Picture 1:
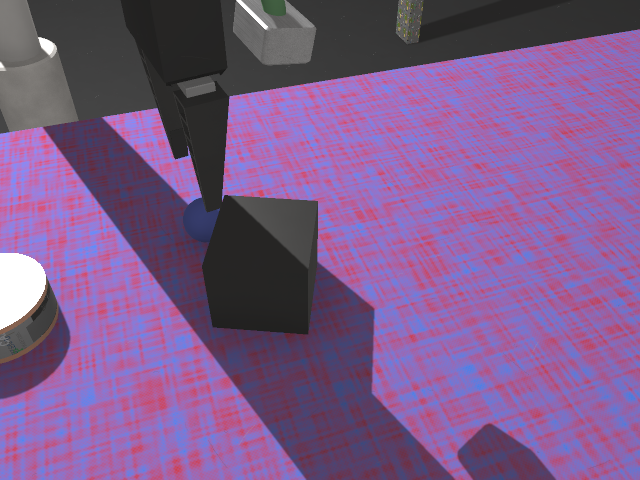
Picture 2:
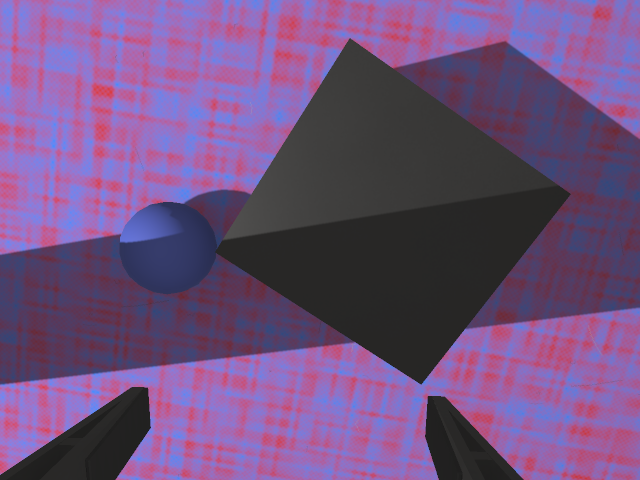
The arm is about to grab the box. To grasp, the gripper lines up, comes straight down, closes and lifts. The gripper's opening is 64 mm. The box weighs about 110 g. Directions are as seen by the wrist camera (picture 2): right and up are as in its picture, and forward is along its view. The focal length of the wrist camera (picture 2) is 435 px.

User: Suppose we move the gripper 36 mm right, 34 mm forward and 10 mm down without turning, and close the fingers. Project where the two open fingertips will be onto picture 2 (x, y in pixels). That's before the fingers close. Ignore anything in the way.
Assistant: (306, 396) and (514, 403)

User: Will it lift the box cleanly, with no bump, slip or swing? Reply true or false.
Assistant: false
